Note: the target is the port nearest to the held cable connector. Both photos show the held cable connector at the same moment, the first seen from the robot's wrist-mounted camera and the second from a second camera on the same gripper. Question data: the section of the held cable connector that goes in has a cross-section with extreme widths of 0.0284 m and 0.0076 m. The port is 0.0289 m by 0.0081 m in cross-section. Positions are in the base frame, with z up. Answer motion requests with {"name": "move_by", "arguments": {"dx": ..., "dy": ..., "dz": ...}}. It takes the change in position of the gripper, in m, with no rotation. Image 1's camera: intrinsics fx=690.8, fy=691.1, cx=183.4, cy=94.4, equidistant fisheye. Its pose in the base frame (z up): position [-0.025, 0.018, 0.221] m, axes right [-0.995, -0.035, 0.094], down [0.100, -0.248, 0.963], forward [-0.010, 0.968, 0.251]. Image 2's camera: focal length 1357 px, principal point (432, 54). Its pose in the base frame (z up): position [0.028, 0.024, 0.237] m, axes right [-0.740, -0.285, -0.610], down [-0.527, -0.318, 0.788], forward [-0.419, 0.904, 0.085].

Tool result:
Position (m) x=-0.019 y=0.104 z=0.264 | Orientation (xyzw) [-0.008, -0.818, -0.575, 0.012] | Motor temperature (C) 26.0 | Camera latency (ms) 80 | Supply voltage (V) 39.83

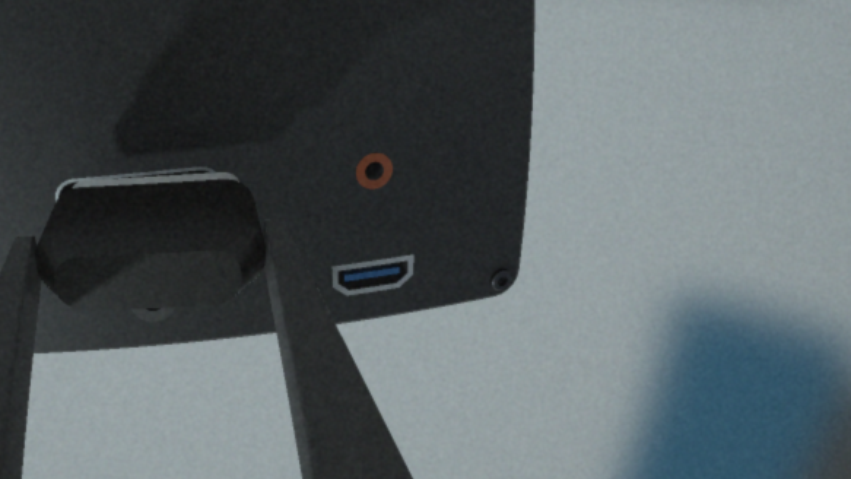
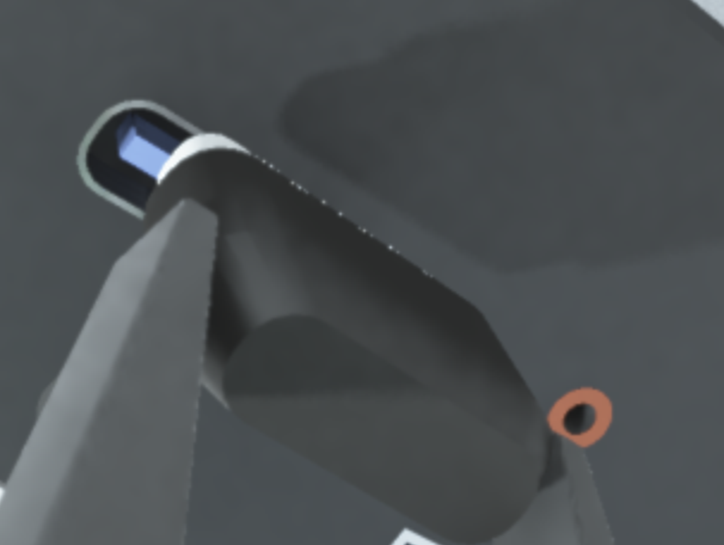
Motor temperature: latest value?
26.0 C
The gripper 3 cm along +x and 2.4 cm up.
{"name": "move_by", "arguments": {"dx": 0.030, "dy": 0.000, "dz": 0.024}}
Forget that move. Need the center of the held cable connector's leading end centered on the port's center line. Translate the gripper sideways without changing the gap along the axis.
{"name": "move_by", "arguments": {"dx": 0.003, "dy": 0.000, "dz": 0.003}}
